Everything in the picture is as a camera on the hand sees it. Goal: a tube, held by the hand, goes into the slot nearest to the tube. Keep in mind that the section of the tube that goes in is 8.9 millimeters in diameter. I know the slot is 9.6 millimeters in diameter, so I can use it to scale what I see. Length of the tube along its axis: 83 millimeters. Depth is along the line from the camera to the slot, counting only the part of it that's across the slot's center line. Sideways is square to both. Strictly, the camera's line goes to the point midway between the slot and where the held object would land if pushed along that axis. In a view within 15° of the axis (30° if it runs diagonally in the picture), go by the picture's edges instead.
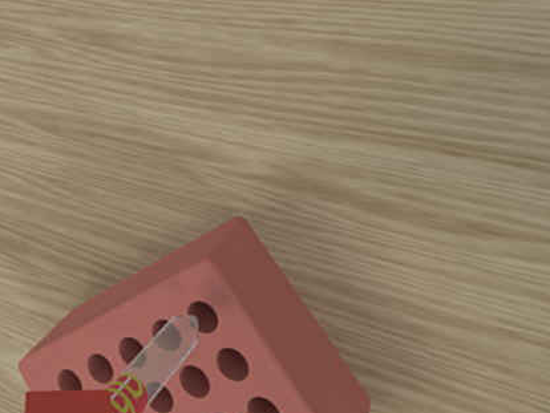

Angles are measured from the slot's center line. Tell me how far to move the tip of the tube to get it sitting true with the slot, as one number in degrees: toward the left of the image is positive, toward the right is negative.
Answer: 4°
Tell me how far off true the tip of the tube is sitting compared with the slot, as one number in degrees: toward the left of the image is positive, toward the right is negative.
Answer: -4°
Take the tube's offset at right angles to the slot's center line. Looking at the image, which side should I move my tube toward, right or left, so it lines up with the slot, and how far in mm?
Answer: Right, 1.6 mm
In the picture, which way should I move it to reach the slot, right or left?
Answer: right
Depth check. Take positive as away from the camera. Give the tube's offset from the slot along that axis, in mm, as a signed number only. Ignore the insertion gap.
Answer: -1.1
